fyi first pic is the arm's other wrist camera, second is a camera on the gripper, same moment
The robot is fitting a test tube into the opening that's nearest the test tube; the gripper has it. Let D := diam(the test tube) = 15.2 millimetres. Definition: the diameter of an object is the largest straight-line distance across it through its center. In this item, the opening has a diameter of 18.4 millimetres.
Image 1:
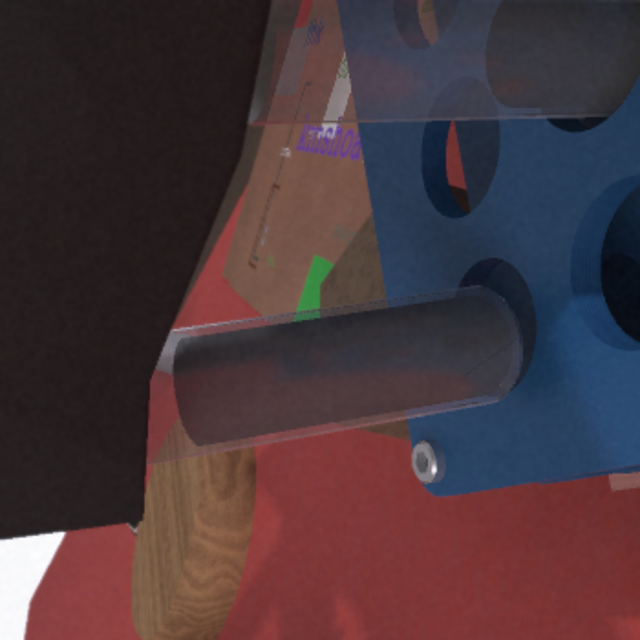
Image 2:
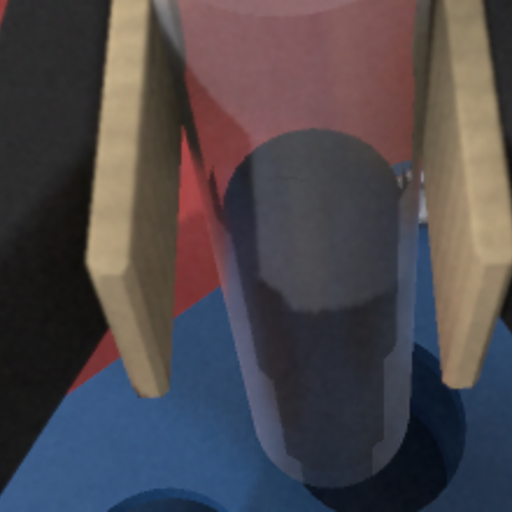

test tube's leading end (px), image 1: (487, 344)
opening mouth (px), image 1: (490, 328)
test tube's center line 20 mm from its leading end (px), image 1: (346, 367)
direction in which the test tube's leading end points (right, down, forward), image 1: [0.96, -0.17, 0.23]
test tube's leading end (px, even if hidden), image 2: (331, 409)
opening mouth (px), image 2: (373, 421)
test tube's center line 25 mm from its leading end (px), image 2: (321, 298)
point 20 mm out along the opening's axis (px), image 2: (382, 352)
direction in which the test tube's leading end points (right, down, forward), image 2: [0.04, 0.65, 0.76]
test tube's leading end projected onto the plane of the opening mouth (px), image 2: (331, 419)
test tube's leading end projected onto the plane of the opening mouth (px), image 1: (509, 342)

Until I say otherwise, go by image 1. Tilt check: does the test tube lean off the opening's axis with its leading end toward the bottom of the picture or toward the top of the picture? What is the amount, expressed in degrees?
3.8° up

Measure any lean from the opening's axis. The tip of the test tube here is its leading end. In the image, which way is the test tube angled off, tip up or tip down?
Tip up

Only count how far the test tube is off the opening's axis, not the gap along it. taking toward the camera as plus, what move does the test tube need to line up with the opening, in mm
-3.8 mm

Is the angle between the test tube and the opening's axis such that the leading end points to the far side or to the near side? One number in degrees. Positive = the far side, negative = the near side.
0.8

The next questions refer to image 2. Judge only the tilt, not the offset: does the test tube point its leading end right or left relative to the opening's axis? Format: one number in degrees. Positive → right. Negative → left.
2.6

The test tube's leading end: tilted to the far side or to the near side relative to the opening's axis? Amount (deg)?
2.8° to the near side
